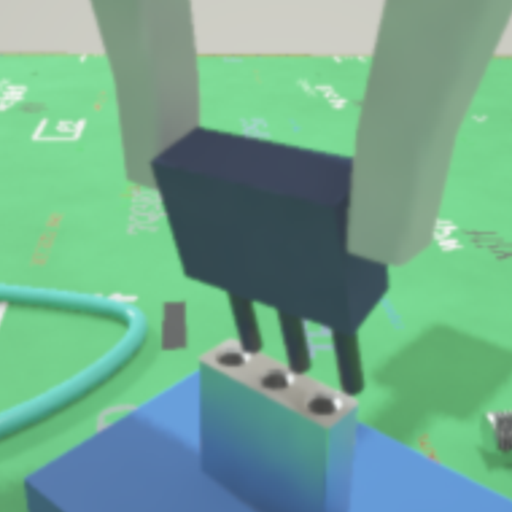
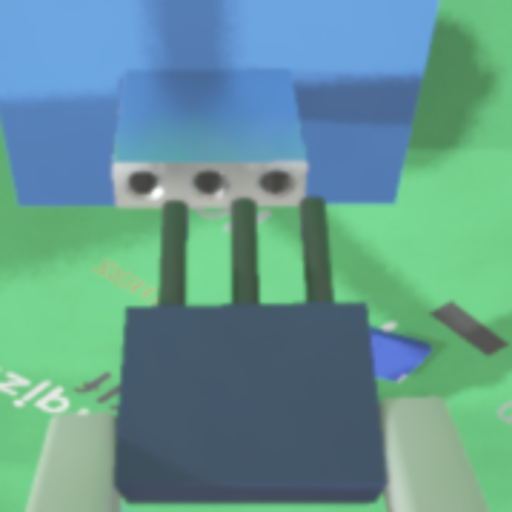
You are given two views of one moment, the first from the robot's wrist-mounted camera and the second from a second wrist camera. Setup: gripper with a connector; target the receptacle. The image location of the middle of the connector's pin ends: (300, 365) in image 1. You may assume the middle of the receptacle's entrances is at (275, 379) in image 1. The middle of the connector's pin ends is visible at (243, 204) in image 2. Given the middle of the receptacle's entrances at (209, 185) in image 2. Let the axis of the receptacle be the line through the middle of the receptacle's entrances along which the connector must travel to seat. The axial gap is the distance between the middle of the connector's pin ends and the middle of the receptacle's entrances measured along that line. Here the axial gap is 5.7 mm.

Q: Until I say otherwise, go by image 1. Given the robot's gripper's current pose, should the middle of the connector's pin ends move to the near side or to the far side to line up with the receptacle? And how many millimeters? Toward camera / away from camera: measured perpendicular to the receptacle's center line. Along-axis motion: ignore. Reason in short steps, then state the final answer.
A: Image 1: tip at (300, 365), receptacle at (275, 379)
Image 2: tip at (243, 204), receptacle at (209, 185)
Let g be the gap along the axis, d the offset away from image 1's camera, and s the offset to the right in image 1
s ≈ 4.9 mm
In image 1 it looks 2.8 mm out along the axis: 0.81 g + 0.58 d - 0.01 s = 2.8
In image 2 it looks 3.5 mm out along the axis: 0.66 g - 0.6 d - 0.44 s = 3.5
Solving: g = 5.7 mm, d = -3.1 mm
So: 3.1 mm to the far side

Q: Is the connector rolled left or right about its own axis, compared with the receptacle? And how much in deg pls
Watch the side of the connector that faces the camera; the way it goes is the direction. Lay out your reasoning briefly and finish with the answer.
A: Across its tip, its midline runs from (244, 343) to (362, 390)
Matched to the receptacle, that would run from (247, 340) to (359, 393)
So it's rolled about 4° right
So: 4° right

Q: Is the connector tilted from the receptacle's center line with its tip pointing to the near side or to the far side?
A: Far side

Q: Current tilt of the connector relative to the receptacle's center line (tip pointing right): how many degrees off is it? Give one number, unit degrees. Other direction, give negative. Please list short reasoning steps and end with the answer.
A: Tip at (300, 365)
30 mm back along its center line: (275, 246)
If it were straight, that would be at (306, 227)
The difference has a component of 30.3 px left
At about 5.57 px/mm, that's 30.3 / 5.57 = 5.4 mm
Its back end leans asin(5.4 / 30) = 10° that way, so its tip points right
So: +10

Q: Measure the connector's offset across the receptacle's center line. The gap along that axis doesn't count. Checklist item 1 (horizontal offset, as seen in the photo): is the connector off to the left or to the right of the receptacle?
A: Right
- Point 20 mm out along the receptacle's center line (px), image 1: (277, 293)
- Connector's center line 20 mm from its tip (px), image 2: (245, 311)
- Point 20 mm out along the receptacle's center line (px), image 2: (211, 267)
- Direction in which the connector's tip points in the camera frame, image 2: [0.01, -0.83, 0.56]
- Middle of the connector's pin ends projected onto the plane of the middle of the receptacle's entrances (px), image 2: (241, 182)
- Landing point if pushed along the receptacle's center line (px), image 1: (299, 389)
